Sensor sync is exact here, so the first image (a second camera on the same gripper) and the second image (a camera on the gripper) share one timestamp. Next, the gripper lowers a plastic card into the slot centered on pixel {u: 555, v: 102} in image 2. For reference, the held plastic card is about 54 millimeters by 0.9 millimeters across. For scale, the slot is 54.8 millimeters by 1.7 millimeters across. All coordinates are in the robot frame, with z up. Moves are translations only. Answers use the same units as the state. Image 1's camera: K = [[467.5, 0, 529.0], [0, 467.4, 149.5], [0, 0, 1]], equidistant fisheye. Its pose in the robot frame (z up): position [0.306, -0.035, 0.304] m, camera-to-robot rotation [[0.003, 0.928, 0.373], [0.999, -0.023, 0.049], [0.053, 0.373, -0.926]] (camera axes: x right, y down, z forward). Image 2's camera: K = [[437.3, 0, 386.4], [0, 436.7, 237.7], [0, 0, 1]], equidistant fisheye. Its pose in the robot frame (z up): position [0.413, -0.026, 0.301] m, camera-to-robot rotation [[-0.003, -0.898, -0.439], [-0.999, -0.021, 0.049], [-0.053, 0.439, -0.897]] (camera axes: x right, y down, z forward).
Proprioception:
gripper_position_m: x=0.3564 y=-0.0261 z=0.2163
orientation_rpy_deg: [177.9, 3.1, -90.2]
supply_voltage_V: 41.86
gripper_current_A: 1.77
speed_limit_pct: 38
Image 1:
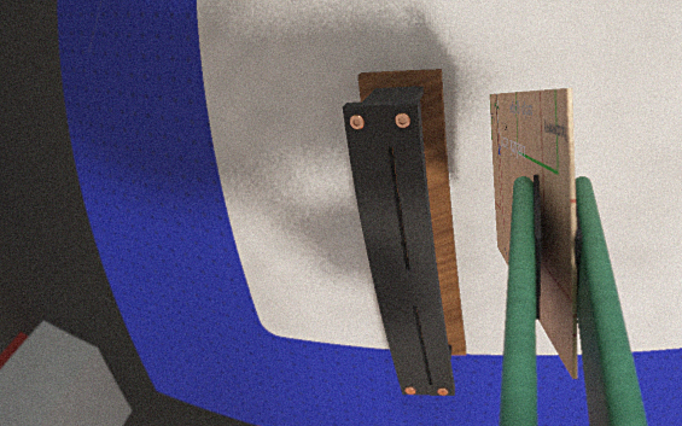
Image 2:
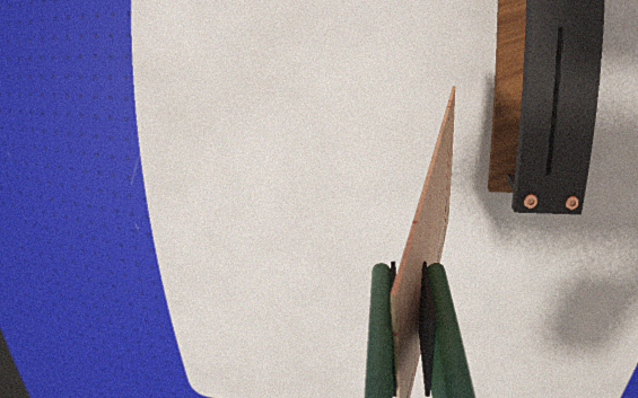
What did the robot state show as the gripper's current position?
x=0.3564 y=-0.0261 z=0.2163
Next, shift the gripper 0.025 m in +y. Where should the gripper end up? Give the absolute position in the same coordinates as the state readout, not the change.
x=0.3564 y=-0.0011 z=0.2163
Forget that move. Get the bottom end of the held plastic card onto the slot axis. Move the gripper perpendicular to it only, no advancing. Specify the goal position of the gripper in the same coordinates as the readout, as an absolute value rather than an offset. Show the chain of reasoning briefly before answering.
Now at x=0.3564 y=-0.0261 z=0.2163
Move by x=0.0205 y=-0.0380 z=0.0000
x: 0.3564 + 0.0205 = 0.3769
y: -0.0261 - 0.0380 = -0.0641
z: 0.2163 + 0.0000 = 0.2163
Answer: x=0.3769 y=-0.0641 z=0.2163
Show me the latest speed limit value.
38%
